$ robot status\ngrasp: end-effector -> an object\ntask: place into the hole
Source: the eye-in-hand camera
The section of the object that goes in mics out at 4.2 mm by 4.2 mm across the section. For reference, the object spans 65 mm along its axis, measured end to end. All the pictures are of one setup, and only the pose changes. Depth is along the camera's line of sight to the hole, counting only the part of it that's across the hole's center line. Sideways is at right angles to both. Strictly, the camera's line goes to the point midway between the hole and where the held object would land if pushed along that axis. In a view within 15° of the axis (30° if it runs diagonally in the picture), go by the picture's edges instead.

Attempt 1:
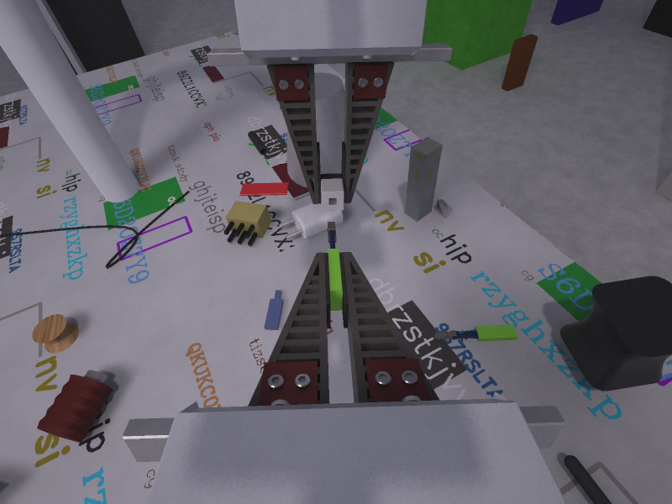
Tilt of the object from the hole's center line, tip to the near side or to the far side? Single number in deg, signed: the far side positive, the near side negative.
6
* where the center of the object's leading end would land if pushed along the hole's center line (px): x=329, y=201
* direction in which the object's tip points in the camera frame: [-0.03, -0.57, 0.82]
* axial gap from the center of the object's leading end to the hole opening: 22 mm

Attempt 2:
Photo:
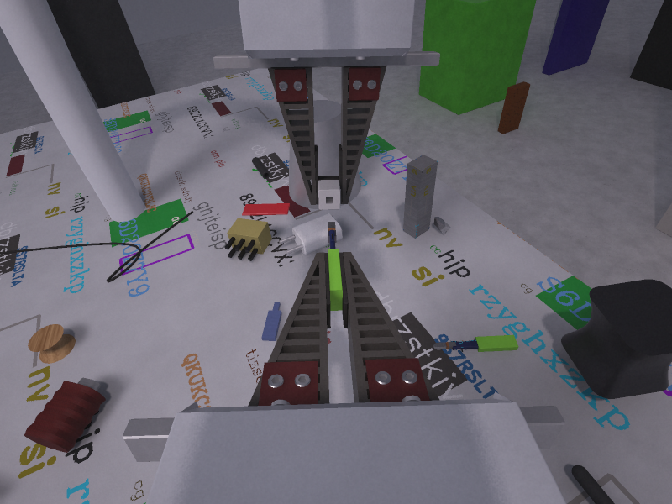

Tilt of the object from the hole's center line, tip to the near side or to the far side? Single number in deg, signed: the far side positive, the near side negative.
0
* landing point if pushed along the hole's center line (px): x=329, y=200
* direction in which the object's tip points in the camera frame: [-0.03, -0.57, 0.82]
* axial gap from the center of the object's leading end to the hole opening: 29 mm

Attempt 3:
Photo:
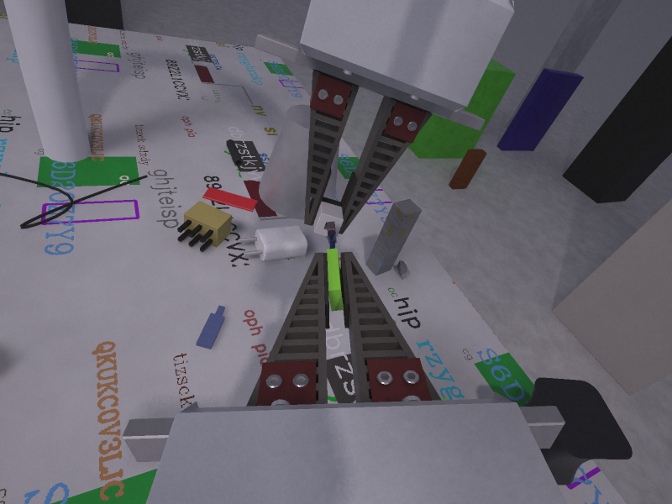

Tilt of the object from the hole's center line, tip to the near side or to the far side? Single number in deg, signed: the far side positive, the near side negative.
0
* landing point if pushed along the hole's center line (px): x=330, y=220
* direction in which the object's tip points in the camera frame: [-0.03, -0.57, 0.82]
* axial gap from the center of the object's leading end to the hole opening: 3 mm

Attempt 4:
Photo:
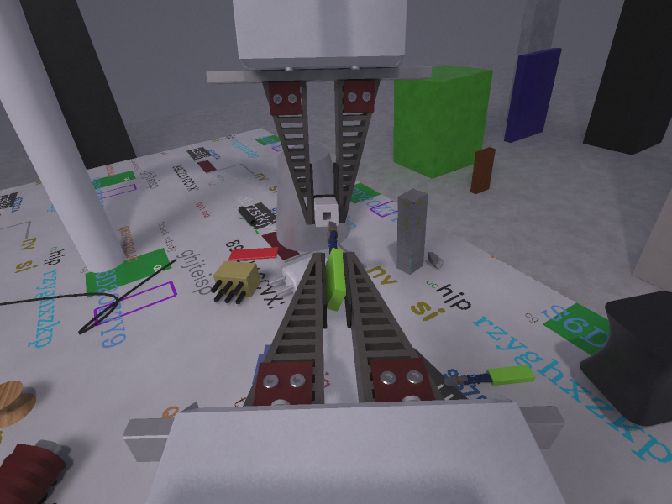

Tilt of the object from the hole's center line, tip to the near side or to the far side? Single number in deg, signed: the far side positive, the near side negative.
-9
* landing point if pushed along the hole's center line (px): x=329, y=215
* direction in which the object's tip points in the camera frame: [-0.03, -0.57, 0.82]
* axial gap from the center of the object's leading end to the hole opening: 13 mm

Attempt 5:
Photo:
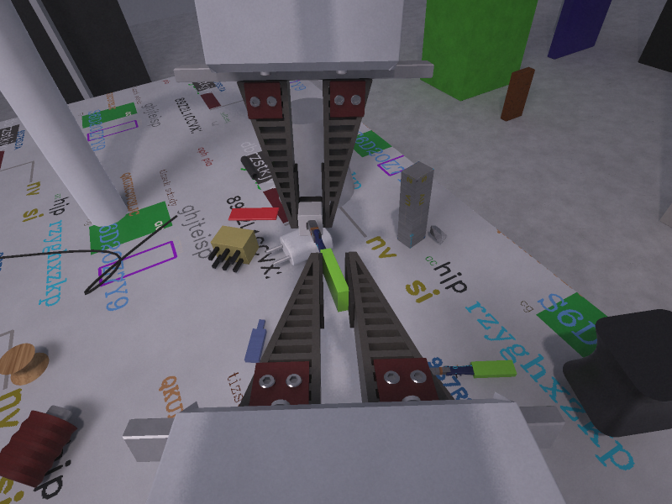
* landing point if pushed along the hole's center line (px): x=310, y=220
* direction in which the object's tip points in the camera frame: [-0.25, -0.59, 0.77]
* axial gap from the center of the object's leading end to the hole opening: 1 mm

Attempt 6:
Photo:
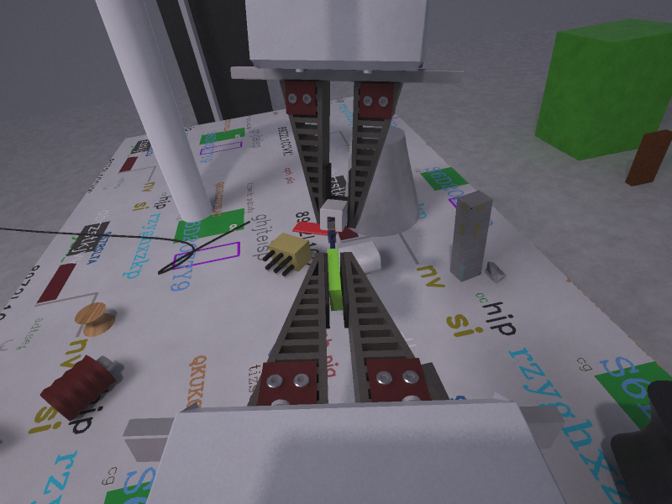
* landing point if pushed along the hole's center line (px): x=334, y=217
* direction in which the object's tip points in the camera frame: [-0.03, -0.57, 0.82]
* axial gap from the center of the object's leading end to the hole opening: 8 mm

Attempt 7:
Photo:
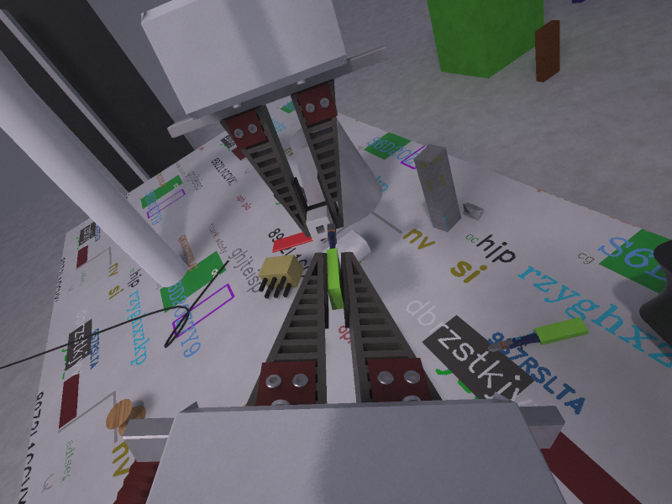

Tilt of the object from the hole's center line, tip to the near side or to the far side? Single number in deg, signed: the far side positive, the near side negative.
0
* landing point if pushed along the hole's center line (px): x=331, y=217
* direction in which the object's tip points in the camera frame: [-0.02, -0.54, 0.84]
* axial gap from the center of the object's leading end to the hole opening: 9 mm

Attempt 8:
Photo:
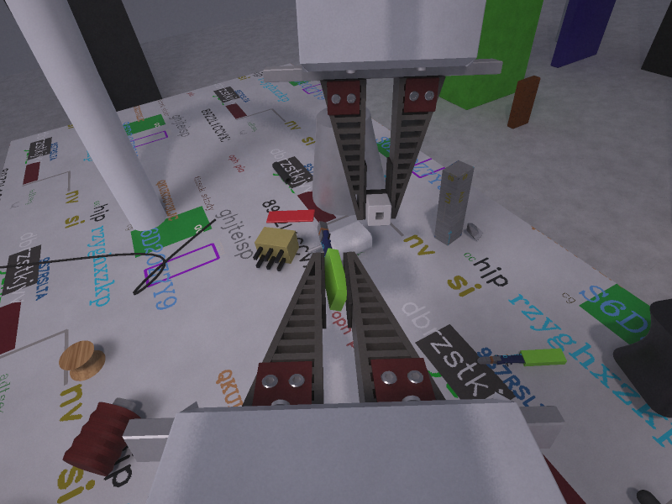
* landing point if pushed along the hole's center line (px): x=321, y=211
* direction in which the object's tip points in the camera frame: [-0.13, -0.57, 0.81]
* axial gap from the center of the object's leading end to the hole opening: 13 mm
